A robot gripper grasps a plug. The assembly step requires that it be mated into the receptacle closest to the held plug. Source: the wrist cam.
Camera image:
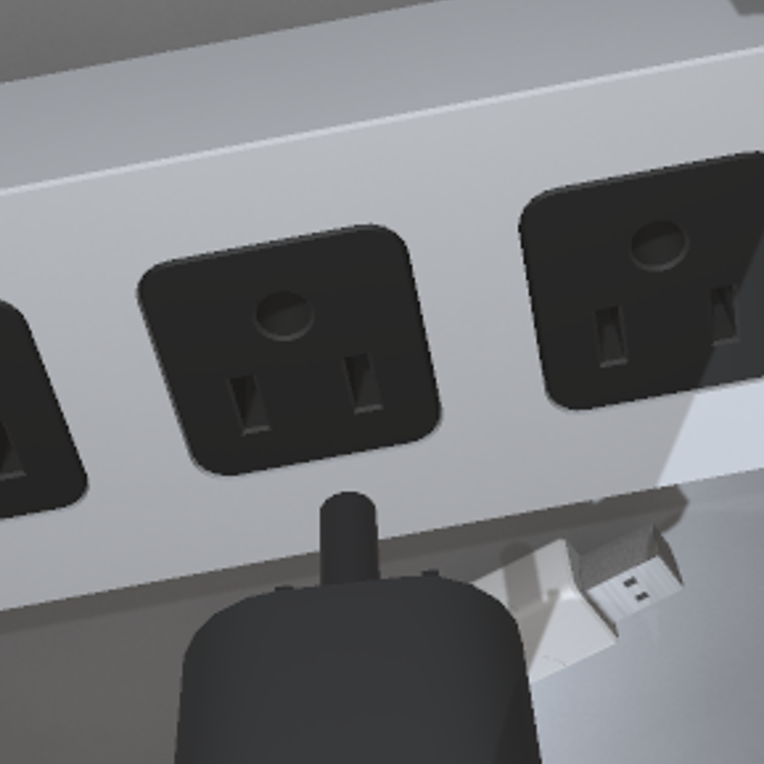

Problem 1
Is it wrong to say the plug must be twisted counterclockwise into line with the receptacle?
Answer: No
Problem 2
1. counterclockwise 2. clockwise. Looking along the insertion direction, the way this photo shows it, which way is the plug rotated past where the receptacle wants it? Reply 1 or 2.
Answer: 2
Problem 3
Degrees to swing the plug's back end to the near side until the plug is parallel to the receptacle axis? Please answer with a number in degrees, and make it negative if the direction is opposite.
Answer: -1
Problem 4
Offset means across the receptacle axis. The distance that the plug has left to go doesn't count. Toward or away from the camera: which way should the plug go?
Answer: Away from the camera
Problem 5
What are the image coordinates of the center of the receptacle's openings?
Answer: [295, 358]
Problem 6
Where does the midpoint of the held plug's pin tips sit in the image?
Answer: [354, 558]
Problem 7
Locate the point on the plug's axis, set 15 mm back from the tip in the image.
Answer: [360, 702]
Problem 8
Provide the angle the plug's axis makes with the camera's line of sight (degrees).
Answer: 46°
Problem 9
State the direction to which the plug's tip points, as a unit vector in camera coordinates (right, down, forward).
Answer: [-0.08, -0.49, 0.87]
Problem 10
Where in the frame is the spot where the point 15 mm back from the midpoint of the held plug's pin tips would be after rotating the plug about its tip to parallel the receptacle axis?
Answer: [363, 703]
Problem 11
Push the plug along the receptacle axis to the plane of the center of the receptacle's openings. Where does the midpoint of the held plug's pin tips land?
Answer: [340, 311]
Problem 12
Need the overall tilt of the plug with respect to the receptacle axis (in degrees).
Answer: 1°
